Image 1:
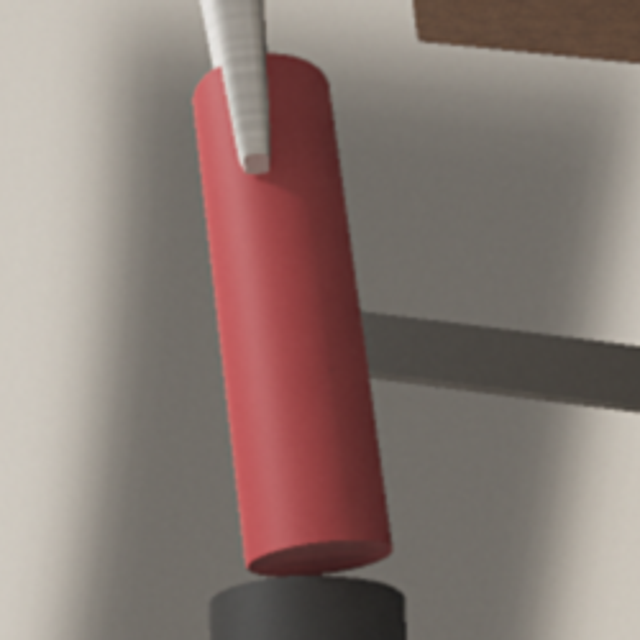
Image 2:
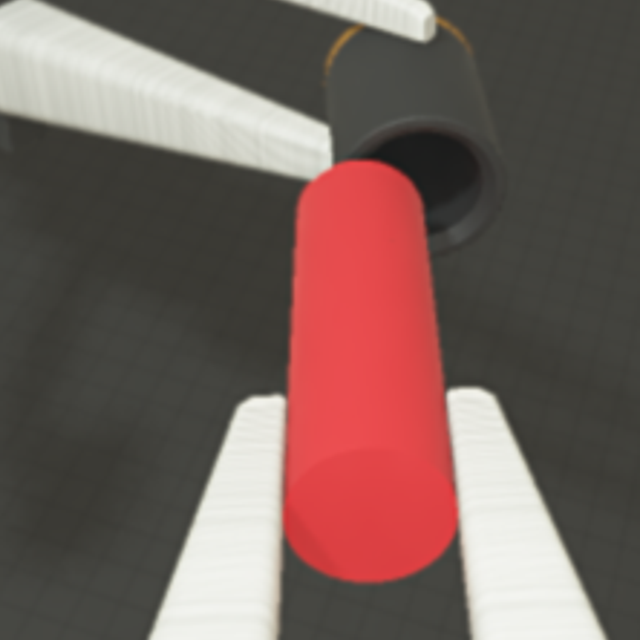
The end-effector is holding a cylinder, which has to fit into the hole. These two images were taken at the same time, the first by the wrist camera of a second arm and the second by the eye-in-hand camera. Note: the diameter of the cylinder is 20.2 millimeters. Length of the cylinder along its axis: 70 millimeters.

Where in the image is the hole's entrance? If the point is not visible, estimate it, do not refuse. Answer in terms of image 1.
[307, 600]
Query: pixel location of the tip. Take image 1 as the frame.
[320, 559]
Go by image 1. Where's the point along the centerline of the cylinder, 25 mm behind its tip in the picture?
[298, 387]
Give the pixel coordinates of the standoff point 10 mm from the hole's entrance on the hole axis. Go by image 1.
[305, 533]
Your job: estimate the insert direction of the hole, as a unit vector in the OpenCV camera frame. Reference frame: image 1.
[0.03, 0.97, -0.23]
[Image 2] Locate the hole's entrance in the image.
[421, 192]
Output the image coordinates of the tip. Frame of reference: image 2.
[360, 216]
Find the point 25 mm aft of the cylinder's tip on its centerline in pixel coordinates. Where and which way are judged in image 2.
[363, 301]
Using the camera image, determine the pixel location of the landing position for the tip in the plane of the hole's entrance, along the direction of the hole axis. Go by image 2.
[359, 205]
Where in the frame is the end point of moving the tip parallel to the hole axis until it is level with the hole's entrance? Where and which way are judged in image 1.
[320, 581]
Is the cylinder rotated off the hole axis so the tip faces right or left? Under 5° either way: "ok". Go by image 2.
ok
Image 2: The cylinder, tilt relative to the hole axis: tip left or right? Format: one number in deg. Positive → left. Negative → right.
-2
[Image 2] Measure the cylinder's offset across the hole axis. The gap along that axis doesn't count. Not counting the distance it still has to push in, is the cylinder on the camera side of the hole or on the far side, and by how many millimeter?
On the far side, 0.9 mm.
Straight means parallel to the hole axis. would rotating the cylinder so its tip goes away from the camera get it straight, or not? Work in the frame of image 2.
no
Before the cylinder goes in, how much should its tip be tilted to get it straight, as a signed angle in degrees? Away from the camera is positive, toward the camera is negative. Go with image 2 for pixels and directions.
-5°
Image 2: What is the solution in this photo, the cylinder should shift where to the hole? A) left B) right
B
